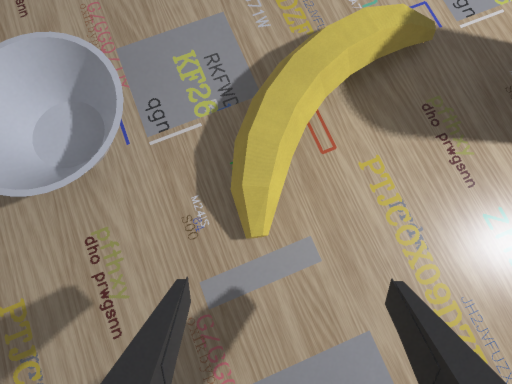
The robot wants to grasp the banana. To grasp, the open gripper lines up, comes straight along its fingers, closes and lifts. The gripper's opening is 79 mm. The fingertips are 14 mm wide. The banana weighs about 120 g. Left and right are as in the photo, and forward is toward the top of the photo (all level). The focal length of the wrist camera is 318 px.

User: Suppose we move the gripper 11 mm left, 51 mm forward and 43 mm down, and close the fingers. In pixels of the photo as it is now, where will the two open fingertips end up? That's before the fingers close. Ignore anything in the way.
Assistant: (189, 190) and (328, 191)

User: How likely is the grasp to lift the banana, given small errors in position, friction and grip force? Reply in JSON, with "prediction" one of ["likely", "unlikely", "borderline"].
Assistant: {"prediction": "borderline"}

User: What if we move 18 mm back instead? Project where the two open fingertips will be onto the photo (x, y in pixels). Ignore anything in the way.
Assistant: (187, 339) and (392, 341)

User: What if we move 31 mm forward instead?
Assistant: (193, 213) and (380, 215)
